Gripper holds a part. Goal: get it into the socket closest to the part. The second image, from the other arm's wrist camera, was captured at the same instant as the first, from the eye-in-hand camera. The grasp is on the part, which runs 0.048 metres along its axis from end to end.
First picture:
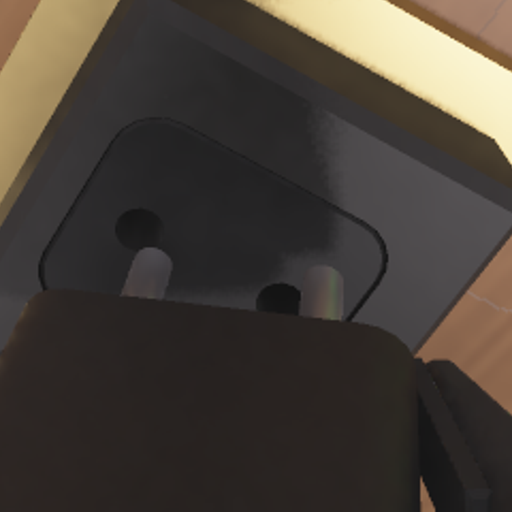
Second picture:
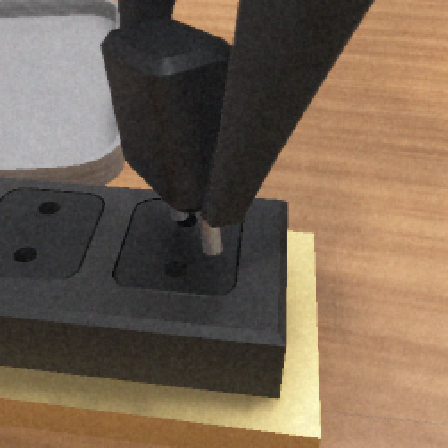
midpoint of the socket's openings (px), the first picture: (210, 267)
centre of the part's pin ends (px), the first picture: (237, 269)
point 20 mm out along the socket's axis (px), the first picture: (212, 384)
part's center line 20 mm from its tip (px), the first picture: (206, 406)
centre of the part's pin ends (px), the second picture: (195, 234)
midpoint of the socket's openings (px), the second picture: (181, 243)
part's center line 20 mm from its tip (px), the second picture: (183, 158)
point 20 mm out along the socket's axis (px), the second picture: (181, 174)
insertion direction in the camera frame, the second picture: [0.01, 0.83, 0.56]
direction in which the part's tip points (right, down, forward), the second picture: [0.16, 0.89, 0.43]
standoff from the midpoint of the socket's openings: 4.2 mm
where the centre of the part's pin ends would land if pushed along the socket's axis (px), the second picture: (195, 247)
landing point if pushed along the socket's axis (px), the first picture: (235, 248)
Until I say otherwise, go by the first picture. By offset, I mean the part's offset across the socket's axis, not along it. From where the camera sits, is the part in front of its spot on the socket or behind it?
in front
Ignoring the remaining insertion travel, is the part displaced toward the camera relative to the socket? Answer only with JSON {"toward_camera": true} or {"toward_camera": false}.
{"toward_camera": true}
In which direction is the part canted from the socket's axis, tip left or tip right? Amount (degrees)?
right, 10°
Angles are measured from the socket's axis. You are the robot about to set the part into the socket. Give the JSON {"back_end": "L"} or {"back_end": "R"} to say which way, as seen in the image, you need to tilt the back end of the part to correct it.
{"back_end": "R"}
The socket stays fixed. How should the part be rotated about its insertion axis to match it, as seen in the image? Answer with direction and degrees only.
clockwise 32 degrees
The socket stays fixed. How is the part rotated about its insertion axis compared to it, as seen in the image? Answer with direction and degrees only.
counterclockwise 32 degrees
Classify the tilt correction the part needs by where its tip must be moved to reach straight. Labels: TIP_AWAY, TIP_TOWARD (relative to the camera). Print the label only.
TIP_AWAY
